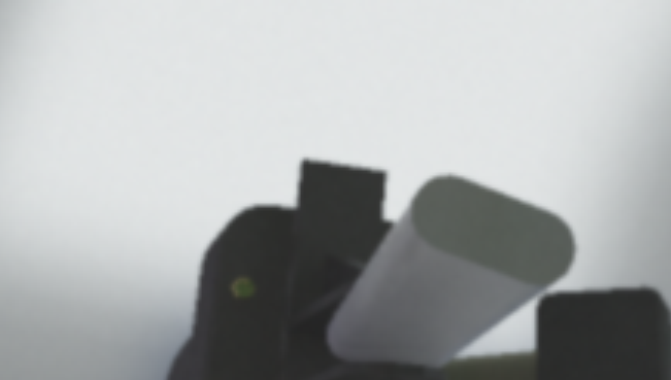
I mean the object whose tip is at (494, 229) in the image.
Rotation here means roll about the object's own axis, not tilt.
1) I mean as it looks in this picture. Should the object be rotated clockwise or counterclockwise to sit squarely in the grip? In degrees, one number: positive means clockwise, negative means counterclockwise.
-16

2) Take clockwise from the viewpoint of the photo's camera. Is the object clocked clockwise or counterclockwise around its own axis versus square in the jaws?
Clockwise
